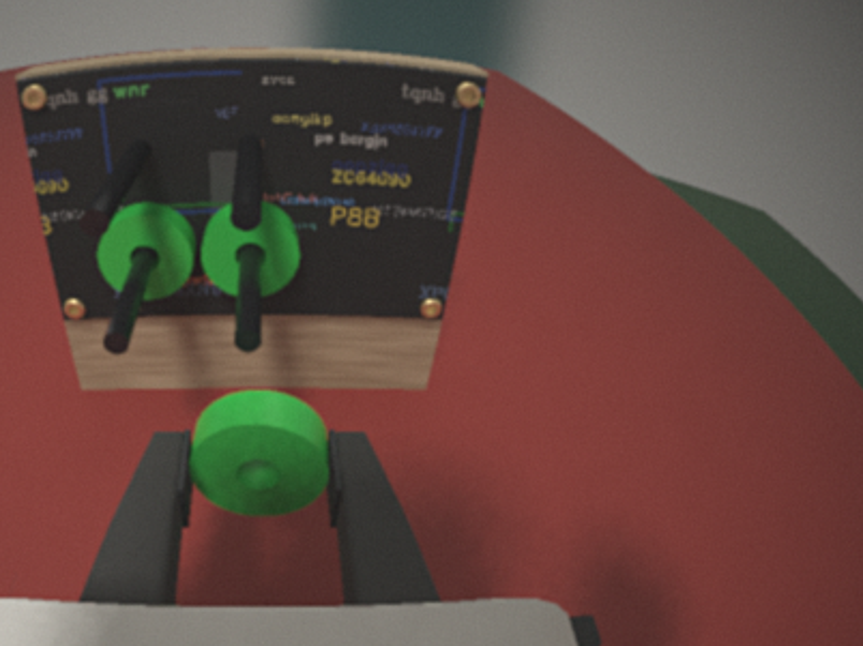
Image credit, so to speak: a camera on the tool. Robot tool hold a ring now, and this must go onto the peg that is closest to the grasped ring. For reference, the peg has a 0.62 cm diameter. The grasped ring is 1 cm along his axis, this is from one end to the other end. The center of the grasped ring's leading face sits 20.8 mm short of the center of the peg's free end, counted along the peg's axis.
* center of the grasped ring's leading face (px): (261, 439)
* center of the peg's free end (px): (247, 341)
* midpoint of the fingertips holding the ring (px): (259, 449)
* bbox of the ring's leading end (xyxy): [195, 389, 327, 482]
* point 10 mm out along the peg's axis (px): (247, 369)
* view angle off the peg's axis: 36°
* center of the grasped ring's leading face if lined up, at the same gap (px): (246, 404)
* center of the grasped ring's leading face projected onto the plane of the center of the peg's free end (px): (261, 375)
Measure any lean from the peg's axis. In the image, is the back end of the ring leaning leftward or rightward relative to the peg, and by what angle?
Leftward, 3°
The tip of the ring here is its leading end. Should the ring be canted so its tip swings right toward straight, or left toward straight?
Left
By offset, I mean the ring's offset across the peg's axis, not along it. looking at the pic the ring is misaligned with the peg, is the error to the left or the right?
to the right
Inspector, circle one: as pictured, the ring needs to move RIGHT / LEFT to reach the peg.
Left
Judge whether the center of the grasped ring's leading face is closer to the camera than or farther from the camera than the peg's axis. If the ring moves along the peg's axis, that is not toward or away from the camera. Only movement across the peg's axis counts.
farther
